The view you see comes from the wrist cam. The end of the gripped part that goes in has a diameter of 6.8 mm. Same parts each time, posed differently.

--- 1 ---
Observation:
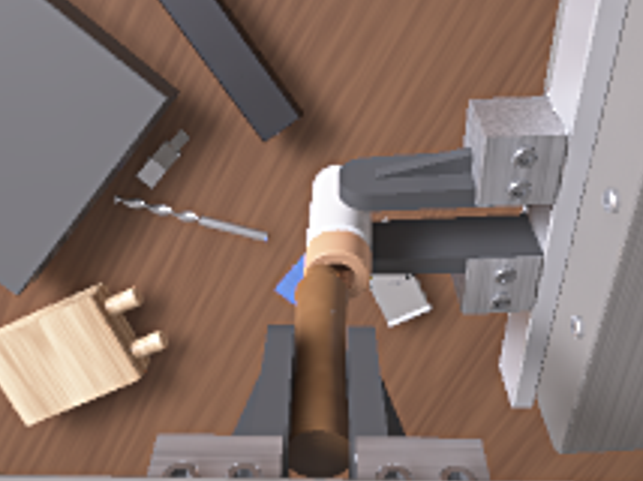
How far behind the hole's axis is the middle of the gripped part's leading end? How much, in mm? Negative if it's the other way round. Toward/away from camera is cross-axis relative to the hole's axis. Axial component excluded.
-2
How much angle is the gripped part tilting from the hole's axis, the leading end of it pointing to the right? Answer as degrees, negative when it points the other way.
-2
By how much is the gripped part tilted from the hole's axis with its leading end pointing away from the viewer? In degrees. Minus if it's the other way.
7

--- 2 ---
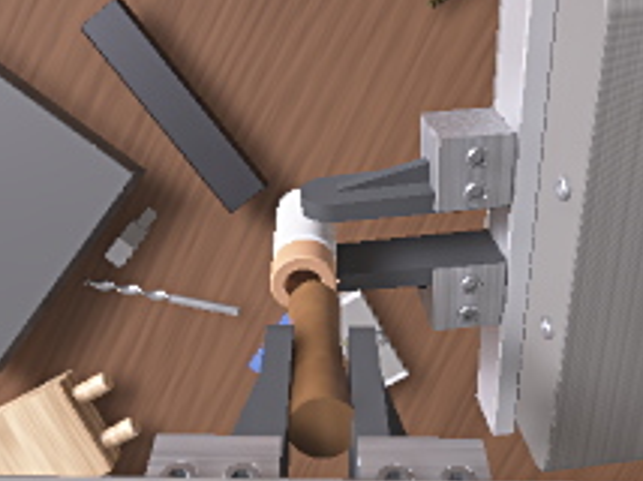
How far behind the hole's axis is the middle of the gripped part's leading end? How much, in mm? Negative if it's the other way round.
1
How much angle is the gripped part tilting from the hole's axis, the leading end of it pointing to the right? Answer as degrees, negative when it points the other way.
-2
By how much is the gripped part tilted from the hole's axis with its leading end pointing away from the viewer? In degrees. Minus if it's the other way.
9
